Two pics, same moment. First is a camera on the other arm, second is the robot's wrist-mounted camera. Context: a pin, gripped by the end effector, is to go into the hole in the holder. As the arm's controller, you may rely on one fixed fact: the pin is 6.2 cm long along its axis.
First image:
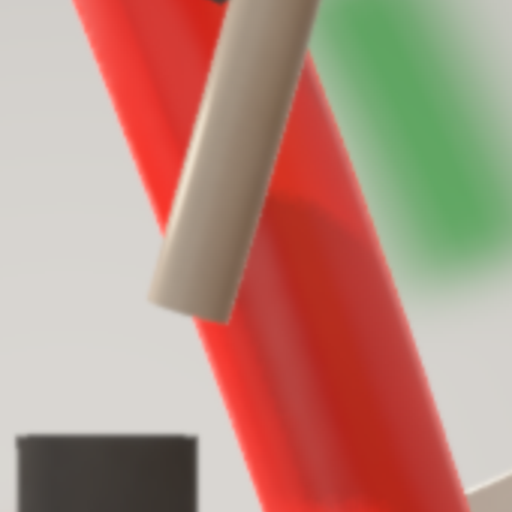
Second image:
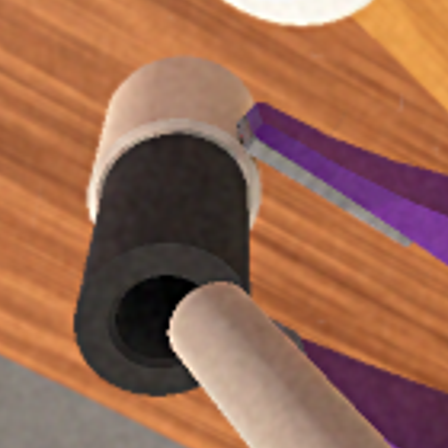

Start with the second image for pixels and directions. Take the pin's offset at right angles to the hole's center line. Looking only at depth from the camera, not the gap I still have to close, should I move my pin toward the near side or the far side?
Toward the far side.

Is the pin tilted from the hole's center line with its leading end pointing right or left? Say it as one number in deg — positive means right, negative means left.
-21.0

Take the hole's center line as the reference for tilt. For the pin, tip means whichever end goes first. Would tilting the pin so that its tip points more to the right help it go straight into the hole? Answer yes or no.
yes
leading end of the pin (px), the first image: [187, 311]
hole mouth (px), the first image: [107, 434]
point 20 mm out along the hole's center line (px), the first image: [106, 225]
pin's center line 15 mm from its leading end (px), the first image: [230, 159]
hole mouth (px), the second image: [163, 320]
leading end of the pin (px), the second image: [211, 322]
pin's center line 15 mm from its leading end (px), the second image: [275, 396]
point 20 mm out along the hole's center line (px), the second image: [152, 433]
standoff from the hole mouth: 11.8 mm
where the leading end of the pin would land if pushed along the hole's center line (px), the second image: [213, 264]
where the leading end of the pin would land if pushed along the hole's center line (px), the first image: [187, 435]
